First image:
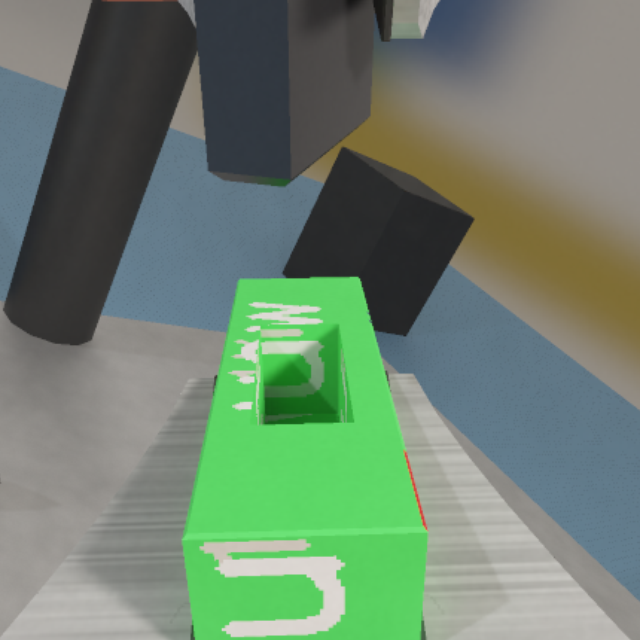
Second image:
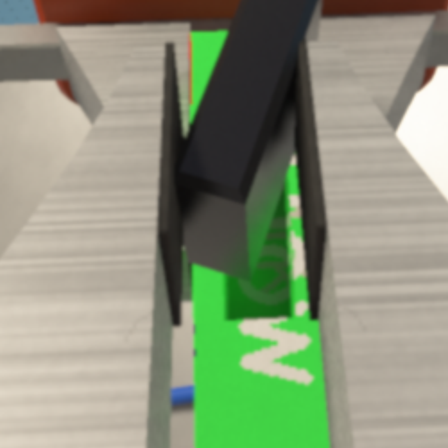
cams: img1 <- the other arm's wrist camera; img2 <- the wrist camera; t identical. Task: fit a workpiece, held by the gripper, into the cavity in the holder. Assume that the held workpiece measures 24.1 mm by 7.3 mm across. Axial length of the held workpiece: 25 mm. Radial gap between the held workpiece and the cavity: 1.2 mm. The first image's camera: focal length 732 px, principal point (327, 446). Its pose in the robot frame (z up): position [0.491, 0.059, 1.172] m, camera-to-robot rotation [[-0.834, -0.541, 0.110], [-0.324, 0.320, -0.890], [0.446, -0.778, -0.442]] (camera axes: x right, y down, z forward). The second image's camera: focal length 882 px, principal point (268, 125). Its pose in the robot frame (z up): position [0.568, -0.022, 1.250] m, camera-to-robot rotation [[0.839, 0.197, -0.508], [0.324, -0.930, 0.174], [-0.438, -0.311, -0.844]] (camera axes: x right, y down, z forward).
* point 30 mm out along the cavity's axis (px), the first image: (292, 54)
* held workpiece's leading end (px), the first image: (299, 150)
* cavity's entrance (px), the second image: (256, 223)

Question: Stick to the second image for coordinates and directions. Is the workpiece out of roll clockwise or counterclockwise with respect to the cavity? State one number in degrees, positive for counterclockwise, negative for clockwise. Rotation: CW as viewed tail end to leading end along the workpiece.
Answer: -20.3

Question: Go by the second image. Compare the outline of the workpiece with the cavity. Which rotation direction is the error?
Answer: Clockwise
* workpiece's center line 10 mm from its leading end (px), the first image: (297, 29)
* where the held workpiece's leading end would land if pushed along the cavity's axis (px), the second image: (253, 225)
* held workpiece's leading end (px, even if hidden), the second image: (253, 179)
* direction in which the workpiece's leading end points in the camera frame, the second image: [0.00, 0.45, 0.89]
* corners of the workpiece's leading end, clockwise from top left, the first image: (223, 180), (310, 122), (359, 126), (284, 187)
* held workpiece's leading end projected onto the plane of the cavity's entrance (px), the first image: (304, 365)
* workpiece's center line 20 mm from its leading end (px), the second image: (250, 97)
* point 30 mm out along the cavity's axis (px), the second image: (257, 156)

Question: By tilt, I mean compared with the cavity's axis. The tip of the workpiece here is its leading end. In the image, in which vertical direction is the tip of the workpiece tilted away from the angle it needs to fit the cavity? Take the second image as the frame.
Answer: Down

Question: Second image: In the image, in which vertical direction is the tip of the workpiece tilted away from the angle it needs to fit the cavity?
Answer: Down
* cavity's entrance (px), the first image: (300, 366)
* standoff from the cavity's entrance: 22 mm

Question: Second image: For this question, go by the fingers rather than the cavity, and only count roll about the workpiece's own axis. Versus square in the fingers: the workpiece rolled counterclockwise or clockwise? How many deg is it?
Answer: clockwise, 20.4°

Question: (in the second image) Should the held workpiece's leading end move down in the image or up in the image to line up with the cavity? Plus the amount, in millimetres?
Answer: 0 mm

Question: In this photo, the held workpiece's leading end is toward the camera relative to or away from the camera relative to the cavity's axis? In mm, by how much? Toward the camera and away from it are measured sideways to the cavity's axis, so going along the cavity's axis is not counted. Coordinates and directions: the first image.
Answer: 0 mm
